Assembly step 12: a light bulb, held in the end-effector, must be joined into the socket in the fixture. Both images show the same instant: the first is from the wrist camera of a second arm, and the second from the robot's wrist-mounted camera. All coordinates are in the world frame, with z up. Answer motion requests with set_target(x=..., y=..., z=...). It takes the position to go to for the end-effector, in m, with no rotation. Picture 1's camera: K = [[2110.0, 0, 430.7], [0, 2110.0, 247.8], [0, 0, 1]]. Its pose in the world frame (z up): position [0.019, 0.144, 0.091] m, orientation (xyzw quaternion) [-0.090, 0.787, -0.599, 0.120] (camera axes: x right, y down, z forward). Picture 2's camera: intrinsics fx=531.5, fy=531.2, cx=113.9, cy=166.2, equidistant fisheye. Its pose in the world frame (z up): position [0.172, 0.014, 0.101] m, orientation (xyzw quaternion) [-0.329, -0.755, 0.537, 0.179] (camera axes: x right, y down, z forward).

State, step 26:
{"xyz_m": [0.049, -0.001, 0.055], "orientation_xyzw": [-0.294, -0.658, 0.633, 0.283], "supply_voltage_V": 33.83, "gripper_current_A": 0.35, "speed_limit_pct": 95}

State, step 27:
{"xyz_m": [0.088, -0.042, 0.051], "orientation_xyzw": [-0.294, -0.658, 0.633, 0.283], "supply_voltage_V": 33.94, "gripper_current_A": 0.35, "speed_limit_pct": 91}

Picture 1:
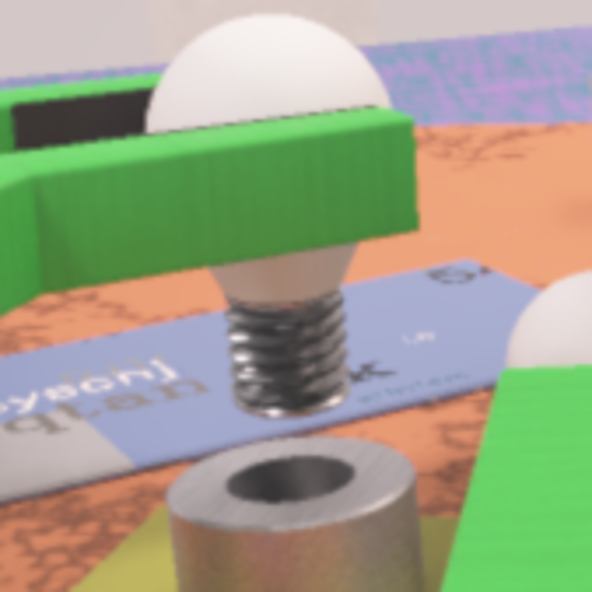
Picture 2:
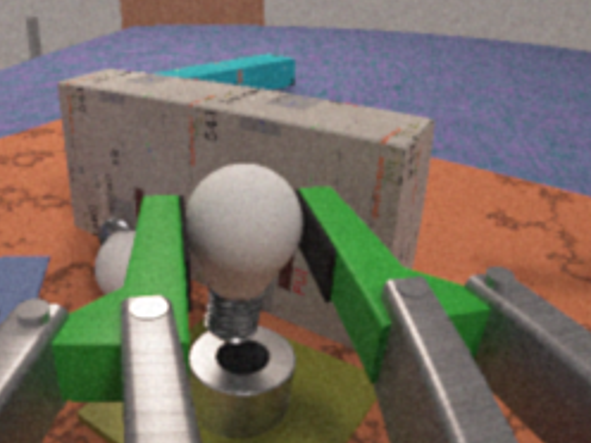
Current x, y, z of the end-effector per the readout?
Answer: [0.088, -0.042, 0.051]
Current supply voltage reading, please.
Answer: 33.94 V
